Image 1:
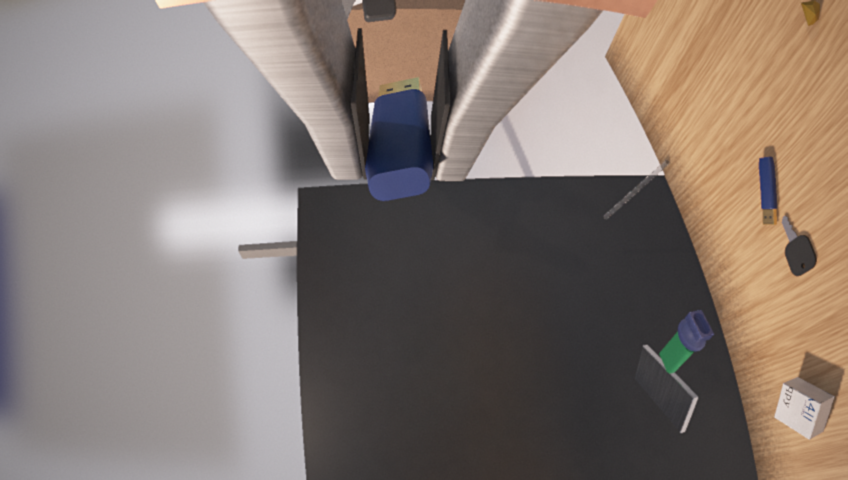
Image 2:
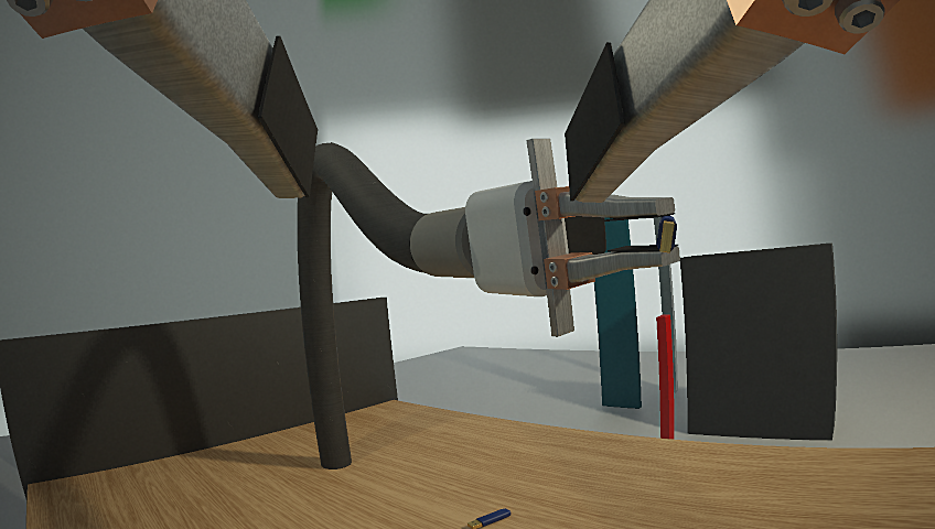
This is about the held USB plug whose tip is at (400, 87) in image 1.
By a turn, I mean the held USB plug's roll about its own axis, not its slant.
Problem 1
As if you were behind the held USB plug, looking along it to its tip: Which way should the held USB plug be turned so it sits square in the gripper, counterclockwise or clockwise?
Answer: Clockwise

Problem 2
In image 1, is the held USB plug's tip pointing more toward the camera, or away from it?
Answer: Away
